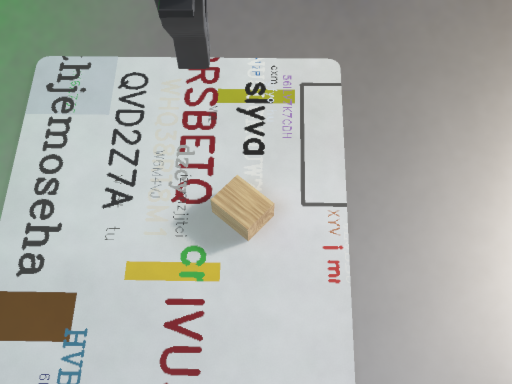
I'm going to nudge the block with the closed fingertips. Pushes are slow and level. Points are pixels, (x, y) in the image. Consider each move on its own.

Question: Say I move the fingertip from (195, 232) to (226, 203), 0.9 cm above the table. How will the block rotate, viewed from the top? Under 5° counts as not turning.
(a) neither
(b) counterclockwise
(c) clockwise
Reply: c

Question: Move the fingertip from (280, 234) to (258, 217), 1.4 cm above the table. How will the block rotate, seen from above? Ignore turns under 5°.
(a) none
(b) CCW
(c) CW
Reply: a

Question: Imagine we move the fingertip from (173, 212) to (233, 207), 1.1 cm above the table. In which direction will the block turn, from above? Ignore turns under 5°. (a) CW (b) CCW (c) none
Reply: a

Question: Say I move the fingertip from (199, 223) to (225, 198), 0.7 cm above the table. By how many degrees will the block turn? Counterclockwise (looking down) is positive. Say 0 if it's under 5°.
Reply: -48

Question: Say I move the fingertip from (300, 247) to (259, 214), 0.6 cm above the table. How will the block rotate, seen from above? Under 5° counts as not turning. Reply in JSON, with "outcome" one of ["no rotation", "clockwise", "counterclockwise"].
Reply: {"outcome": "counterclockwise"}

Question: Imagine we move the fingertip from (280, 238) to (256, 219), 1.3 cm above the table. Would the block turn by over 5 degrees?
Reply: No.
